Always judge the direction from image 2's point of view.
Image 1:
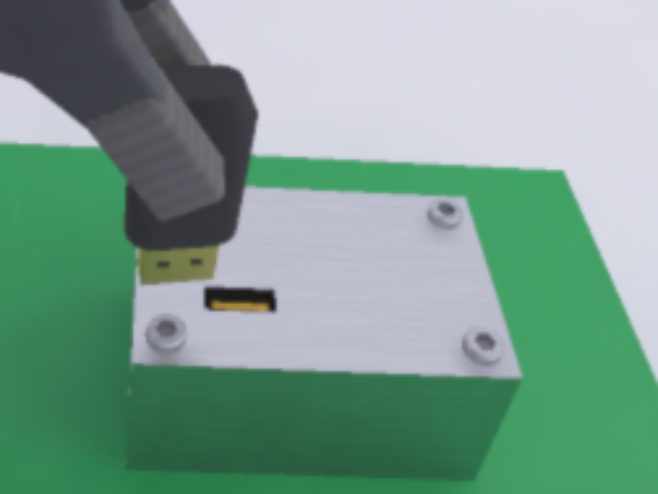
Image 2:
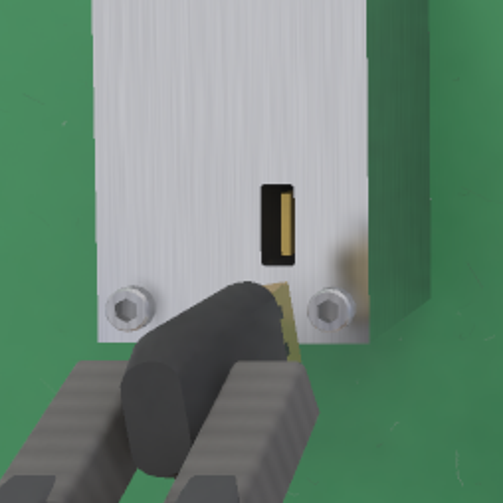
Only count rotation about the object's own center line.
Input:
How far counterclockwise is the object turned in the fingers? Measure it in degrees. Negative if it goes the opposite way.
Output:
9
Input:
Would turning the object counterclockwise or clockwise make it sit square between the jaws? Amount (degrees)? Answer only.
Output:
clockwise, 9°
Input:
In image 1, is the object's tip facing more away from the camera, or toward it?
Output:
away
